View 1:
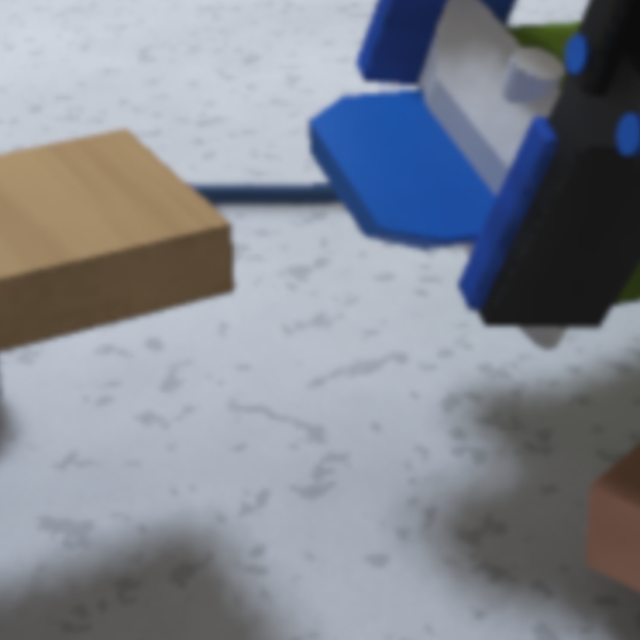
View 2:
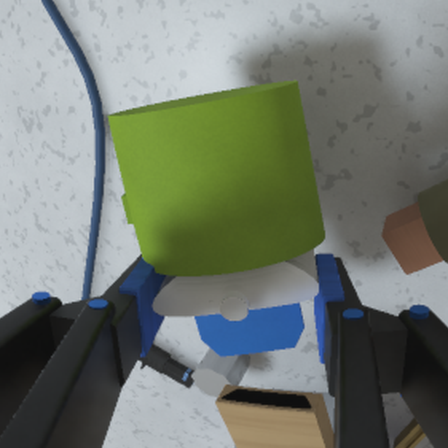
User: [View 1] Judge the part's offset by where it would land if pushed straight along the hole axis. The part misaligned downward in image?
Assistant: Yes
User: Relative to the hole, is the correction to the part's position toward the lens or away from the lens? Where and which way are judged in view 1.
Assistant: Away from the lens
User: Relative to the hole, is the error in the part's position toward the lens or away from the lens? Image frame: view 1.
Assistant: Toward the lens
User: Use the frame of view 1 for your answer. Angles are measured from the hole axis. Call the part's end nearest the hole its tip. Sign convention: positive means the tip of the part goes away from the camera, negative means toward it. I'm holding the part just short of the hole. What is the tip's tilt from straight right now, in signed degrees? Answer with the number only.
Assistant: -3
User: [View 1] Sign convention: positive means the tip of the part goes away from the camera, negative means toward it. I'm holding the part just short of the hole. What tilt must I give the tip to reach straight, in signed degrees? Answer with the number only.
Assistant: 3
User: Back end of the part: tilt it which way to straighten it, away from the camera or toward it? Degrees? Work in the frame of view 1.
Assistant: Toward the camera, 3°
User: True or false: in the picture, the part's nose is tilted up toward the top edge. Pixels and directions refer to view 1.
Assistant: True
